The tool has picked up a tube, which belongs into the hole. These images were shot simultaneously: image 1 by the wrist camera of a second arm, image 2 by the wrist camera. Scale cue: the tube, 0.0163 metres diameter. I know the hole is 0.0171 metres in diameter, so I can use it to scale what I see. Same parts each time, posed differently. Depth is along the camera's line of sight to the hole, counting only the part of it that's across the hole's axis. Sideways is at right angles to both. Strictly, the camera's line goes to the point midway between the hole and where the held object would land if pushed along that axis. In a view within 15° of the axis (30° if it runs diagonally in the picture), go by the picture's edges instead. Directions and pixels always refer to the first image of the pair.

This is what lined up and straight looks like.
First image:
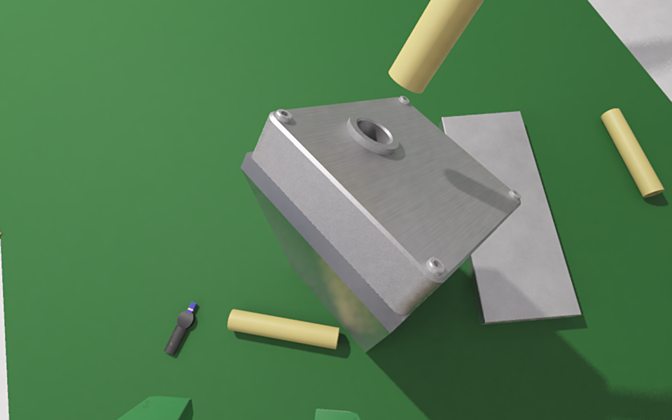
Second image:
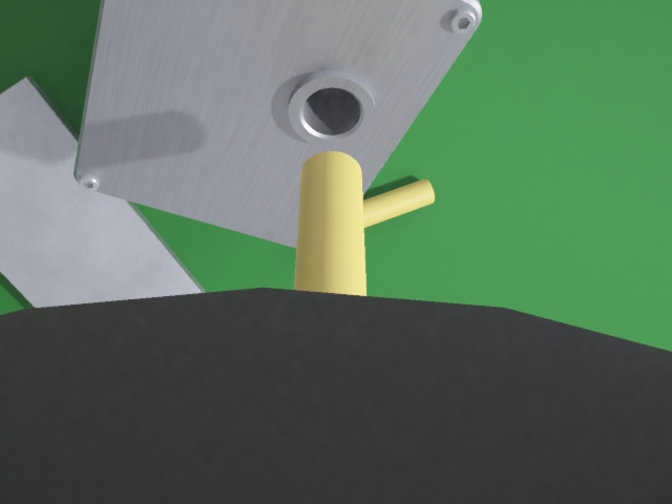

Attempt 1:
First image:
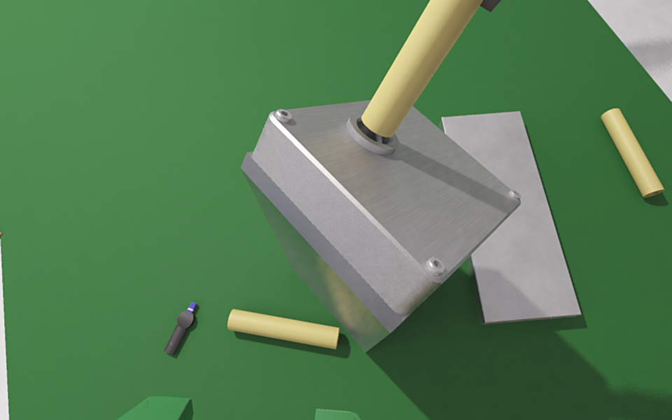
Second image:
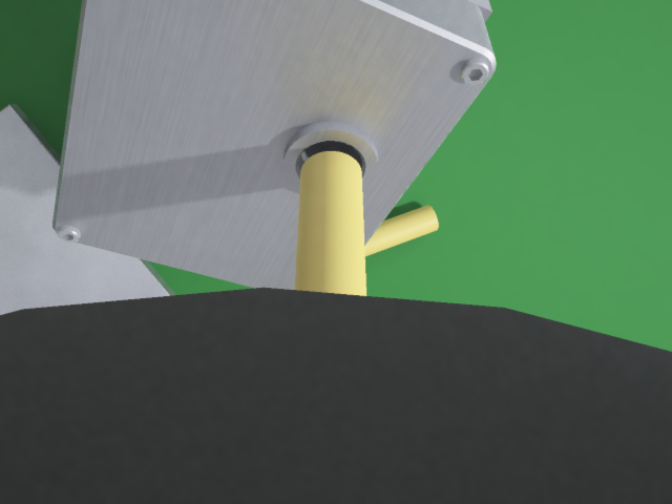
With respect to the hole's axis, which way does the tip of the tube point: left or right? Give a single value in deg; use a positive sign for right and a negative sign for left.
0
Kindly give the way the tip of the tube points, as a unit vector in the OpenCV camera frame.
[-0.44, 0.67, 0.59]
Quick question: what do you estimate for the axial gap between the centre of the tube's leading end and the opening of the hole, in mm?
3 mm

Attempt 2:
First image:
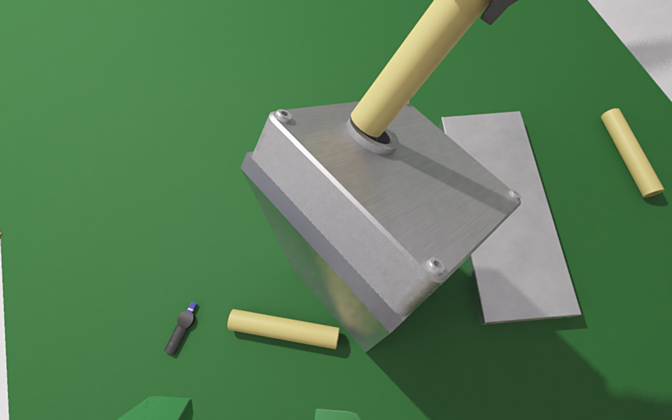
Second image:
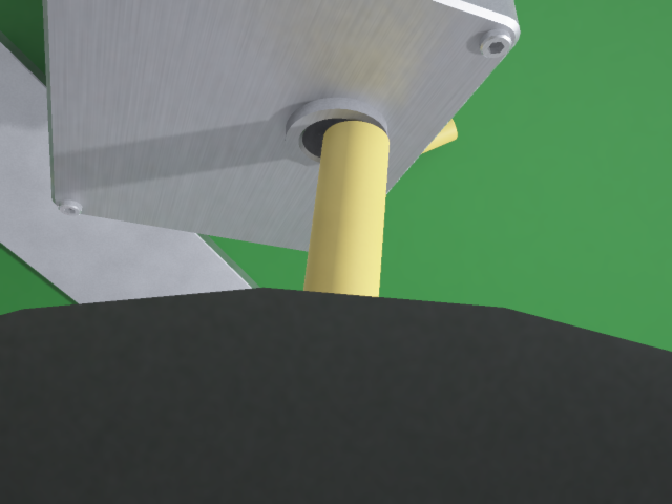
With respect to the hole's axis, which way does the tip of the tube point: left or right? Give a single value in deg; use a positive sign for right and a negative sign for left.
-6
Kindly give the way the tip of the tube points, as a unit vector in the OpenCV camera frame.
[-0.53, 0.61, 0.59]
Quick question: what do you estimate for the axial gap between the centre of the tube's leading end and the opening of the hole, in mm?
1 mm

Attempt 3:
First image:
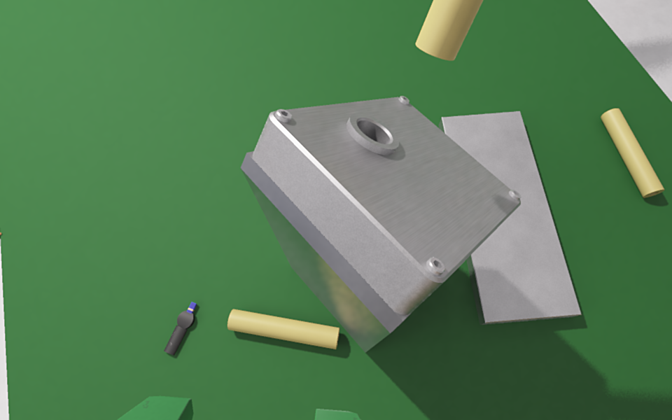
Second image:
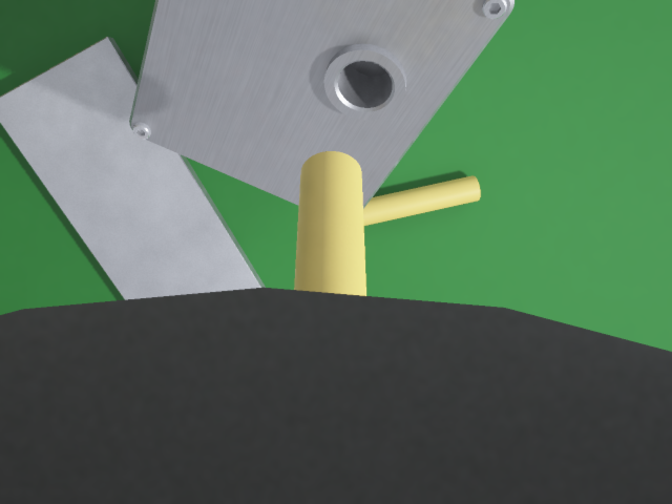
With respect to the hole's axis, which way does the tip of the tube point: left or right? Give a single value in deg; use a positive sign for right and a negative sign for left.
9
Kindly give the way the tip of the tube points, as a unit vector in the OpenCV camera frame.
[-0.30, 0.75, 0.59]
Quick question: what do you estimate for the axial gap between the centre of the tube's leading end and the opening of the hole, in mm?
42 mm

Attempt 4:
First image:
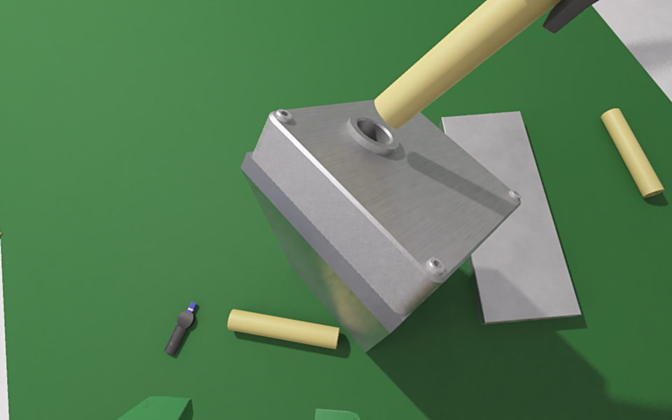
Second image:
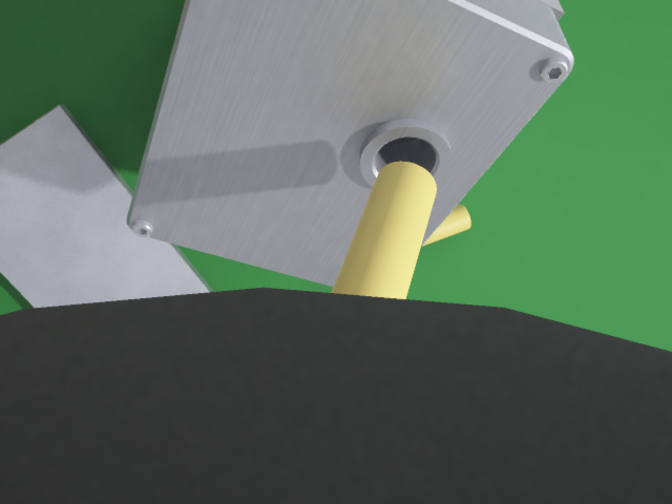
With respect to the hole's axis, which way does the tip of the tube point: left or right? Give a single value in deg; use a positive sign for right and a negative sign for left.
-17
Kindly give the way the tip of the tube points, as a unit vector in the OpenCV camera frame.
[-0.67, 0.48, 0.57]
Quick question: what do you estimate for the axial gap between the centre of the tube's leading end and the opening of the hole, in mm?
11 mm

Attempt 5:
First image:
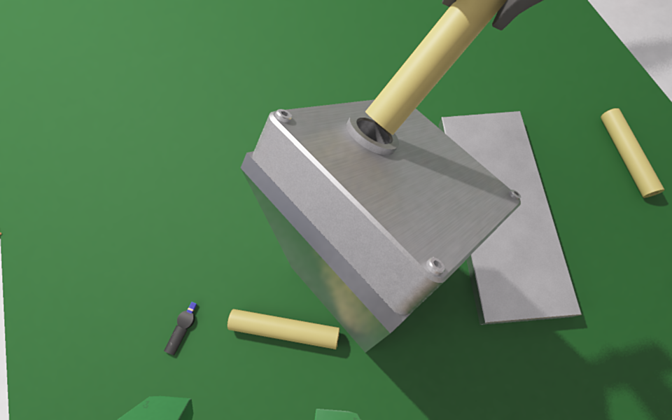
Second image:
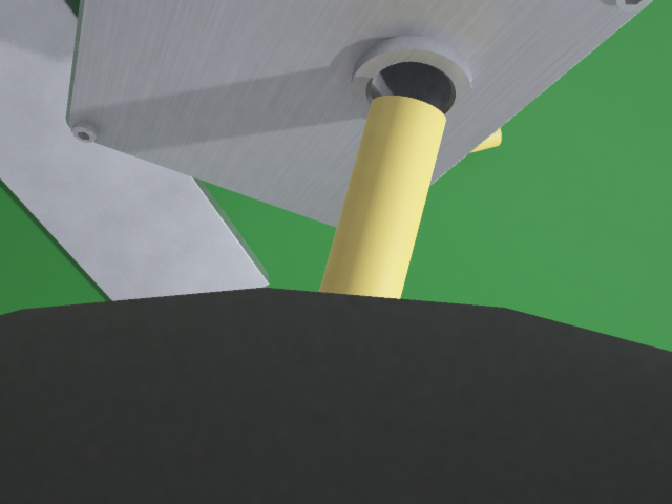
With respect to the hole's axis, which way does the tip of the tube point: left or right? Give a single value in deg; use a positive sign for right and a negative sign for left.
-8
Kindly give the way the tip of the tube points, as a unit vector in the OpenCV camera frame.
[-0.63, 0.73, 0.27]
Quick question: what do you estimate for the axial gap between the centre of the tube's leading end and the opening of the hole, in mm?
3 mm
